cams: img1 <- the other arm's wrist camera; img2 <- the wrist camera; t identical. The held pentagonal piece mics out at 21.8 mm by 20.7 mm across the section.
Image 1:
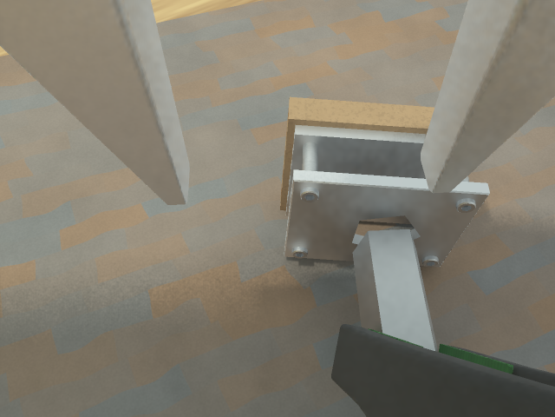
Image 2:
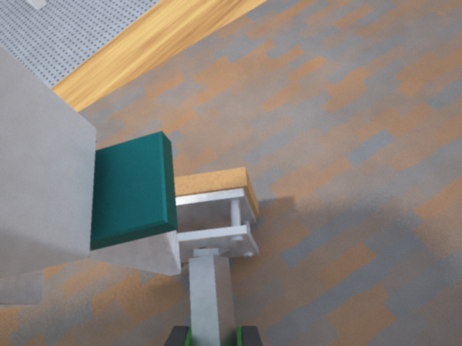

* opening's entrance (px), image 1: (384, 234)
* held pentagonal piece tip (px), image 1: (385, 245)
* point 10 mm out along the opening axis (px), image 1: (387, 259)
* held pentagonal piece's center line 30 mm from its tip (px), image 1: (399, 329)
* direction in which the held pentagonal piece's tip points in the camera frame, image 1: [-0.01, -0.79, 0.61]
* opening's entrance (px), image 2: (207, 251)
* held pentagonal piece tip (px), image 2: (207, 260)
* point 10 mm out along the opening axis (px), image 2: (207, 270)
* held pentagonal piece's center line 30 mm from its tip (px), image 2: (211, 321)
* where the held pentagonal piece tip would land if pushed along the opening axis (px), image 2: (207, 252)
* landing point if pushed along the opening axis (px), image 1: (384, 234)
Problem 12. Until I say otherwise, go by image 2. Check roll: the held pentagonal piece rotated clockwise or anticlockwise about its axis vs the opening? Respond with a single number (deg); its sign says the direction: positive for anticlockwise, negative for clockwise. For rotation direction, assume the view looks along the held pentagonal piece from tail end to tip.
-11
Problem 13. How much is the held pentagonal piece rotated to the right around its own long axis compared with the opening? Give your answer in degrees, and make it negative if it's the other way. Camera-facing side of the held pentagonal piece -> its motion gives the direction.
11
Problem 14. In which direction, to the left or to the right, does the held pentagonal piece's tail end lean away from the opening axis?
right
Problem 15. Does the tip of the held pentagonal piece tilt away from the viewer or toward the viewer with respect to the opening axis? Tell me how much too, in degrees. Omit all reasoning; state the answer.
away, 3 degrees
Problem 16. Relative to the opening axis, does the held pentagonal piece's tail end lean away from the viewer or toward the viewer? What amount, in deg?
toward, 3 degrees
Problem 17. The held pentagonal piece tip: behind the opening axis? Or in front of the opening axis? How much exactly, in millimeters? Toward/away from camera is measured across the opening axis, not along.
0 mm
